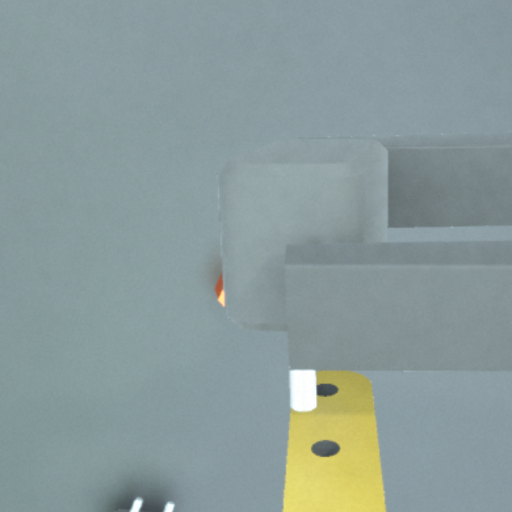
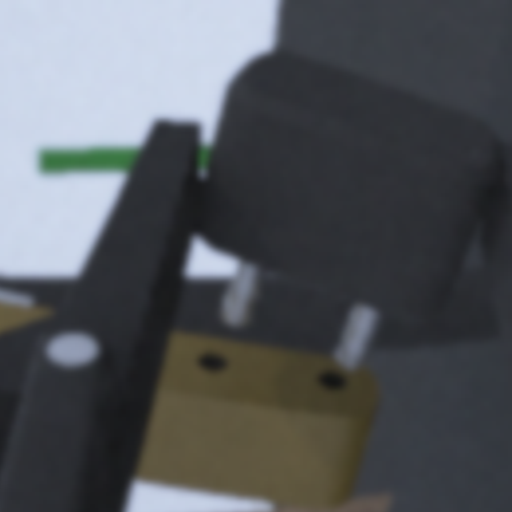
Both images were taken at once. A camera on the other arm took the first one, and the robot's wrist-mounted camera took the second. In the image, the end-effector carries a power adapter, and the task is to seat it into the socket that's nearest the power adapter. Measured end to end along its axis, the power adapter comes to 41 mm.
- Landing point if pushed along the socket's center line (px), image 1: x=316, y=411
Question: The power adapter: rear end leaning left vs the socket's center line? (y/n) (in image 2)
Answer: No
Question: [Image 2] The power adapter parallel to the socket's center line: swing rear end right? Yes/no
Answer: No
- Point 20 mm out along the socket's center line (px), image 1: x=323, y=314
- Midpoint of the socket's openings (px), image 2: x=272, y=371
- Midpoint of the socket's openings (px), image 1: x=325, y=417
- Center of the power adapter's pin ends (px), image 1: x=315, y=384
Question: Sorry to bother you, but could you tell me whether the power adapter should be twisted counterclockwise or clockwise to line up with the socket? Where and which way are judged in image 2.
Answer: Counterclockwise
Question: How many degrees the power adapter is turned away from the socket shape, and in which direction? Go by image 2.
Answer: 11° clockwise
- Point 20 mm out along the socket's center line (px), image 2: x=293, y=266
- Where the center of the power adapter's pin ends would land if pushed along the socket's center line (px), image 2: x=286, y=367
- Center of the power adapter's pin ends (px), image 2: x=292, y=340
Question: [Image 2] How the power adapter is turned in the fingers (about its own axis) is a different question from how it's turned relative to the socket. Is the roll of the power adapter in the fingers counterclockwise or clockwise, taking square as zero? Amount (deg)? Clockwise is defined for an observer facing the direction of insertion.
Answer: 11° clockwise
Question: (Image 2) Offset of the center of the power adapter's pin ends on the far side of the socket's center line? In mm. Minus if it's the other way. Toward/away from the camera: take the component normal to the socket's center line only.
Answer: 1.8
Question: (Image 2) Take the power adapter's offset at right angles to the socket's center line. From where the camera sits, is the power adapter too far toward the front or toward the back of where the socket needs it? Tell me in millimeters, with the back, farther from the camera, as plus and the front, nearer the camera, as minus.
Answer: +1.8 mm
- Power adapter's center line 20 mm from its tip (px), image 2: x=328, y=234
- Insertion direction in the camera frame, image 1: [0.02, 0.93, 0.38]
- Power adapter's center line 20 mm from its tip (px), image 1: x=313, y=276
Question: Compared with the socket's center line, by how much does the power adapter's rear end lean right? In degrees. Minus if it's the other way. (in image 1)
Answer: 0
